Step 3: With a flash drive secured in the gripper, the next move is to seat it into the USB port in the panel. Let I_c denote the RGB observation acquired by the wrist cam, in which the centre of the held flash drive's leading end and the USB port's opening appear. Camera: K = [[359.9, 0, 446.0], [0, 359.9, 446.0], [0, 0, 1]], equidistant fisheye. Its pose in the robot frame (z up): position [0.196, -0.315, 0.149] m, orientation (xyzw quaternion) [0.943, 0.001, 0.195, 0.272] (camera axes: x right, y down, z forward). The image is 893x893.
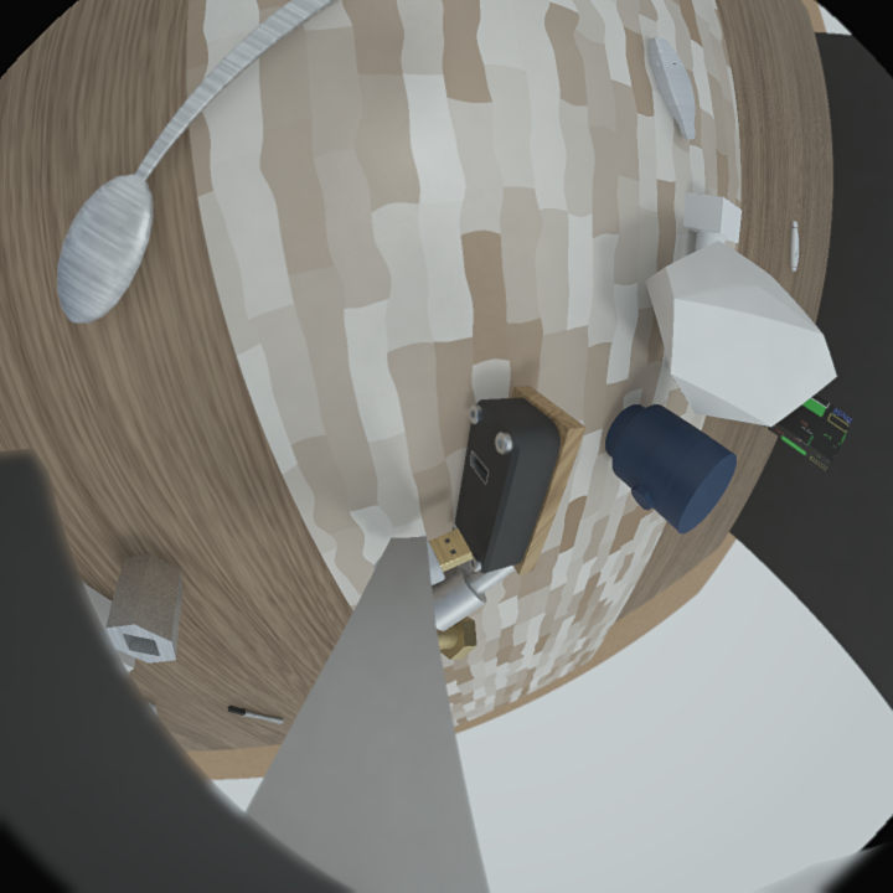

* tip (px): (465, 543)
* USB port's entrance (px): (478, 467)
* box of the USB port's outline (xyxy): [470, 451, 488, 483]
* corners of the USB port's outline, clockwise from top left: (472, 451), (488, 471), (485, 483), (470, 463)
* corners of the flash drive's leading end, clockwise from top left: (458, 527), (472, 552), (473, 558), (459, 534)
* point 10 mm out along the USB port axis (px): (451, 471)
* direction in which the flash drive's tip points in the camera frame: [0.91, -0.37, 0.18]
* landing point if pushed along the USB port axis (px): (476, 540)
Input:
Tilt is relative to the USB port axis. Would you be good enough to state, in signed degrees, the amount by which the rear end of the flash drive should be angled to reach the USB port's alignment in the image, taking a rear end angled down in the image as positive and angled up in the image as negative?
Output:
-13.0°
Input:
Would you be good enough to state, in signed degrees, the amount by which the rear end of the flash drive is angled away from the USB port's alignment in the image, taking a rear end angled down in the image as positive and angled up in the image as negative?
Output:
+13.0°
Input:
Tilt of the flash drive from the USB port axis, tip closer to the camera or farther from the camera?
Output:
closer
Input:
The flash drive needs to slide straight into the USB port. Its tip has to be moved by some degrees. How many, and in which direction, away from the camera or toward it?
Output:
13.3 degrees, away from the camera.
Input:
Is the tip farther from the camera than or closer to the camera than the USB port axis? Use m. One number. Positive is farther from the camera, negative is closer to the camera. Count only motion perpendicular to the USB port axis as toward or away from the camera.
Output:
+0.0129
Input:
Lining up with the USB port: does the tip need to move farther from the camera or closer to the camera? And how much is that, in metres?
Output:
0.0129 m closer
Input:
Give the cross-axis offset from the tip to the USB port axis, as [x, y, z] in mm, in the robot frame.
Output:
[0.0, 27.0, -8.4]
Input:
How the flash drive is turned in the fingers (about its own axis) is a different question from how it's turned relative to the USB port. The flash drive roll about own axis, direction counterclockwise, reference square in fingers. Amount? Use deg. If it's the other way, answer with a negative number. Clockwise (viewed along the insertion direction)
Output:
-26.7
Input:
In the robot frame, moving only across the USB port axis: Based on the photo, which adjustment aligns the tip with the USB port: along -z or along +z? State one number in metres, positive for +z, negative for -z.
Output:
-0.0084
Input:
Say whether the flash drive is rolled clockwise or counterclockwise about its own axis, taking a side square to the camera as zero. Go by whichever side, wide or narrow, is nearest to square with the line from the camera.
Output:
counterclockwise
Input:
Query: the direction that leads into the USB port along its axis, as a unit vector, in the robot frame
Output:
[1.00, 0.00, 0.00]
